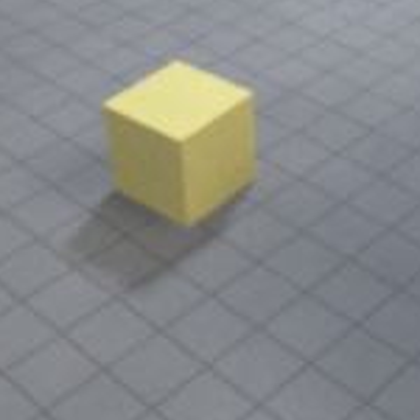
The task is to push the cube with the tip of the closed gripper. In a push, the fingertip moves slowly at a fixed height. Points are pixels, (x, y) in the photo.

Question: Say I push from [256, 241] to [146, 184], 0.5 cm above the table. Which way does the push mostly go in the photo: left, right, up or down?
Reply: left

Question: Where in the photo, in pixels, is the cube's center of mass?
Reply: [182, 141]

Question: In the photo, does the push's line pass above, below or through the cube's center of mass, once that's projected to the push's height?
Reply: Below it

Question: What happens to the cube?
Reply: It slides, and turns clockwise by about 60° (seen from above).
